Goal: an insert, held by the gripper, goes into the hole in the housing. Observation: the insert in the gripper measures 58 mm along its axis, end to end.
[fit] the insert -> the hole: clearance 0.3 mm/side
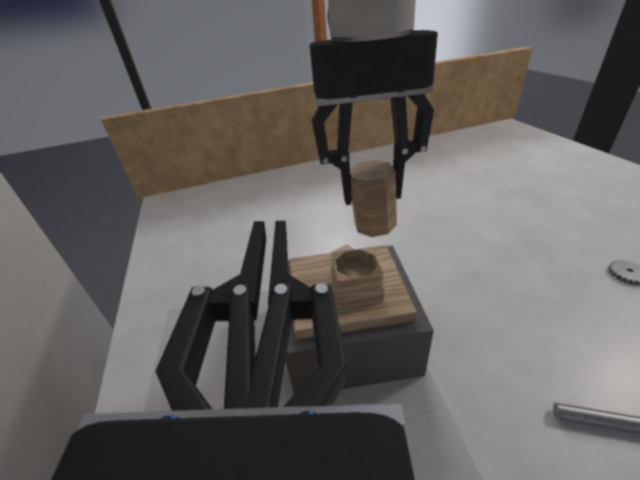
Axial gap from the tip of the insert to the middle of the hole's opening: 25.3 mm
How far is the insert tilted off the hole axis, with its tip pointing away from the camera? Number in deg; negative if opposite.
1.0
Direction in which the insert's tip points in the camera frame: [0.17, 0.78, 0.60]
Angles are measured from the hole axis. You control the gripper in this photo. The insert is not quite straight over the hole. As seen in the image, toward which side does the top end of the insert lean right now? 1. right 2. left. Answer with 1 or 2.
2
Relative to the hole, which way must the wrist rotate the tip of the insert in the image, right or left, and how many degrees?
Left, 4.6 degrees
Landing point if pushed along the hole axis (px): (375, 246)
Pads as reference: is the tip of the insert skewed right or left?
Right
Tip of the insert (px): (375, 225)
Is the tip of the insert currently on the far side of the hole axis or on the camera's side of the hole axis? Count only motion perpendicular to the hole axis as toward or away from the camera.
Far side
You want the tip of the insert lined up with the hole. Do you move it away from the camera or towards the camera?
Towards
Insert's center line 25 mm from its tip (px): (373, 202)
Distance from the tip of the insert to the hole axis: 31.3 mm
